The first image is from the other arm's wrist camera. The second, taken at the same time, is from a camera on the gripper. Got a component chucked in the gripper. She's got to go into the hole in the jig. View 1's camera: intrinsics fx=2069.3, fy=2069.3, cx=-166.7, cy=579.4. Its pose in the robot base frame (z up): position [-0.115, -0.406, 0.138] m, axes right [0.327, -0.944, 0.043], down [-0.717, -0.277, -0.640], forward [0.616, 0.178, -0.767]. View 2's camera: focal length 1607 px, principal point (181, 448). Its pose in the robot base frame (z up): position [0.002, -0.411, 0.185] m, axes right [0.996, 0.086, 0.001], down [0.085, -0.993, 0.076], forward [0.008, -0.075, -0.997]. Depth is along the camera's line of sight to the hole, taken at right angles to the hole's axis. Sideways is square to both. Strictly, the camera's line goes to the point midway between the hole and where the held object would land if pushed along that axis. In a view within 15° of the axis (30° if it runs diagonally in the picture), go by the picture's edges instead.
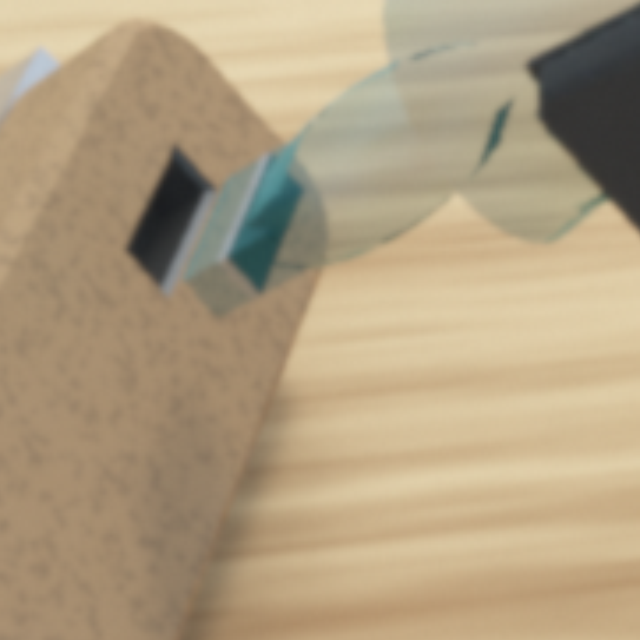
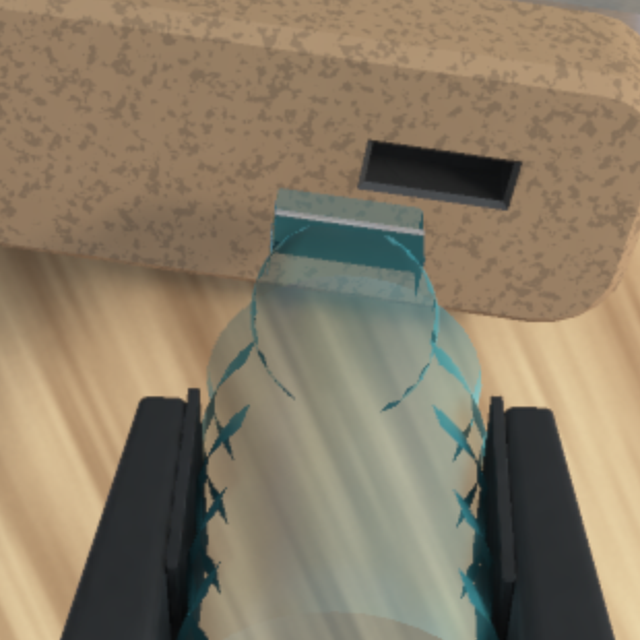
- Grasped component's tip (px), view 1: (221, 247)
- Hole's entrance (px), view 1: (172, 218)
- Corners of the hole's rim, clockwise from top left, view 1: (178, 152), (211, 189), (166, 288), (130, 250)
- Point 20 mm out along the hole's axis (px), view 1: (355, 108)
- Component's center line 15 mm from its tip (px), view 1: (369, 163)
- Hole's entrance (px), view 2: (438, 175)
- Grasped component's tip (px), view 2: (346, 215)
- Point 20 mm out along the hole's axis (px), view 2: (445, 295)
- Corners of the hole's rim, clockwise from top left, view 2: (372, 145), (514, 166), (503, 204), (364, 184)
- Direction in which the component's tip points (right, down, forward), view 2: [0.09, -0.67, 0.74]
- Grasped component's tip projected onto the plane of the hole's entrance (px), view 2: (347, 168)
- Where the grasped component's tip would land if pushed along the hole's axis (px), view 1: (147, 290)
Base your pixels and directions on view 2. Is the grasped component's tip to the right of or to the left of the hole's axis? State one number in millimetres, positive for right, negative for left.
-9
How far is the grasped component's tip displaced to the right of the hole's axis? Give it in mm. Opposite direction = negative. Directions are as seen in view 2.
-9
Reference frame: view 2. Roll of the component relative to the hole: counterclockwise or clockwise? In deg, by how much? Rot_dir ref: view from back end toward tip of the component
0°
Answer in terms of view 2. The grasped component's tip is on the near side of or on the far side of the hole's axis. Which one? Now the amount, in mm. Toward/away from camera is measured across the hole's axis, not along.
1 mm to the near side
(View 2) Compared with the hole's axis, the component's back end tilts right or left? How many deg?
0°
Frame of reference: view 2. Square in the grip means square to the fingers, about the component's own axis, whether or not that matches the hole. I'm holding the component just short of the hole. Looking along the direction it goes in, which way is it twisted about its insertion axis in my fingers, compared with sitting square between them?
Clockwise
